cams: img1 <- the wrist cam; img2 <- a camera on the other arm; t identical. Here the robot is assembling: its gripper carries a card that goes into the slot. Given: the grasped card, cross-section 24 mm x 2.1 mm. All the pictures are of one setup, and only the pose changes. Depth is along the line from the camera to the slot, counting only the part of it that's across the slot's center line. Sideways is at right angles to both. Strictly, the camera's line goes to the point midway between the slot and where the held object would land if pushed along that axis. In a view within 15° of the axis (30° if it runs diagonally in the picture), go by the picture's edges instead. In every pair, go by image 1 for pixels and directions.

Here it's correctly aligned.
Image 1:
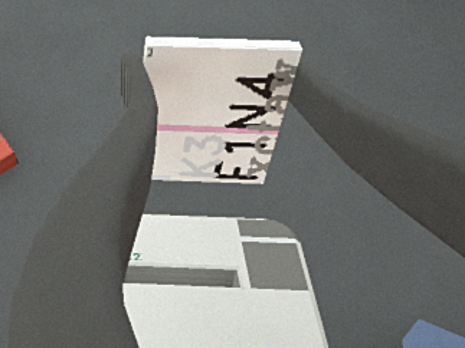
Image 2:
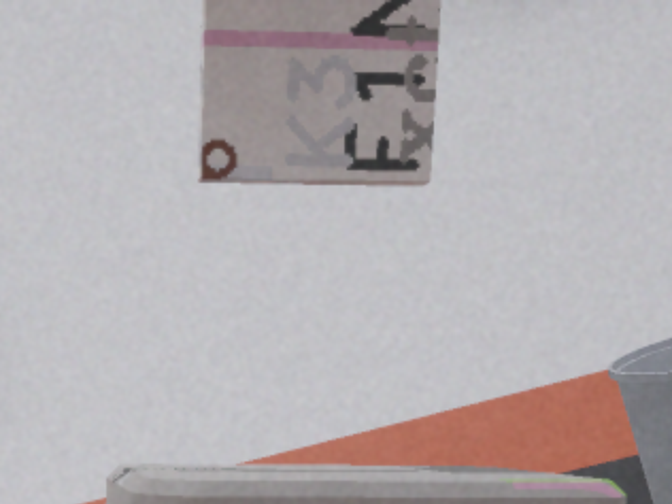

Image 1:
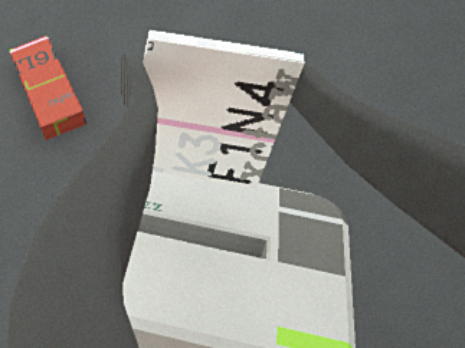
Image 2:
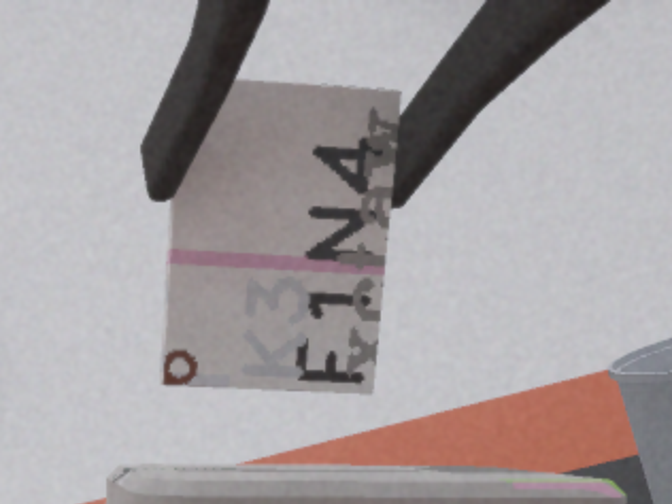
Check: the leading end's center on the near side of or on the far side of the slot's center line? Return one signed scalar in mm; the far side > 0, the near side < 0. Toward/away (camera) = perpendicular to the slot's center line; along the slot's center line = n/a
5.8

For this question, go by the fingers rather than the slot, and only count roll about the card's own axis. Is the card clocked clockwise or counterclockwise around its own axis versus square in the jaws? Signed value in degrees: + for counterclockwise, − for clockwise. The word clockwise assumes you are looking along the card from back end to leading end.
-8

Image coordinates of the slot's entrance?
(193, 232)

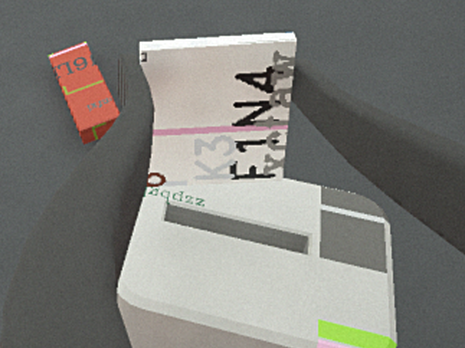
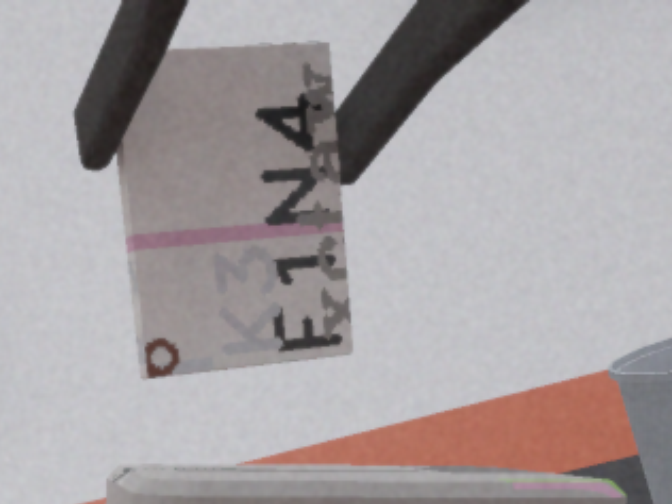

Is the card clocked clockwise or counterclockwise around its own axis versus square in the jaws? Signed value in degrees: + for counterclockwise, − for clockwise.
0

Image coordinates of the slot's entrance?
(236, 226)

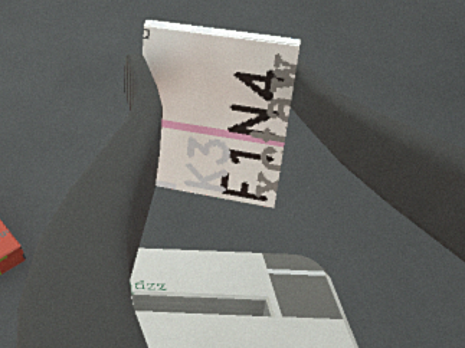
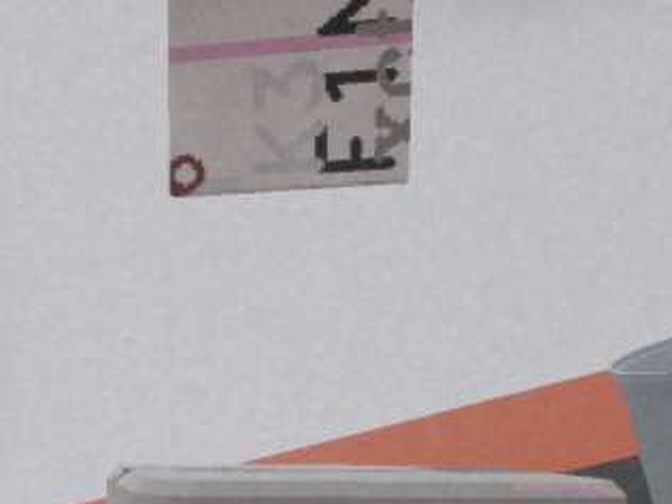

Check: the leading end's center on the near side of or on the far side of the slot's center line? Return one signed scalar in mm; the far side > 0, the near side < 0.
-2.6

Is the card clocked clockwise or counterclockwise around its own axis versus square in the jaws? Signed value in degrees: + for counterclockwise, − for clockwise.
-16

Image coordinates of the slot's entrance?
(200, 303)
